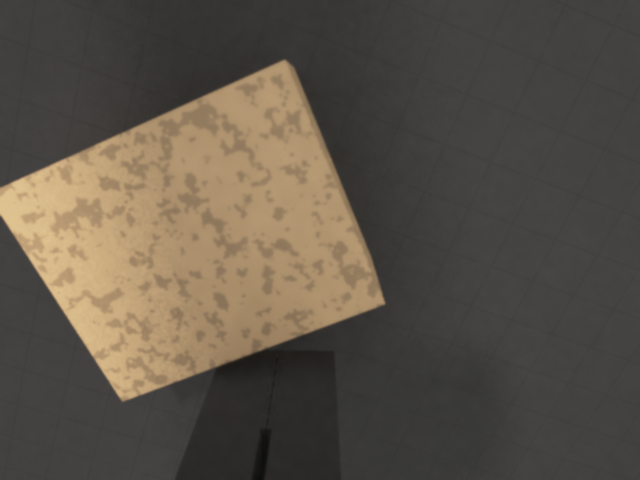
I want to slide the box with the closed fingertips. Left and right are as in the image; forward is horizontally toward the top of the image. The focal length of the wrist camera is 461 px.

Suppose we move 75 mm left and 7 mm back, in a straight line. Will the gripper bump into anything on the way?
Yes

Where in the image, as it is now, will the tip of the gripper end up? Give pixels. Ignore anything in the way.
[3, 404]

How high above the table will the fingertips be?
16 mm

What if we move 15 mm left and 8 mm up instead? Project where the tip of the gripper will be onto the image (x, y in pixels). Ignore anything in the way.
[216, 399]
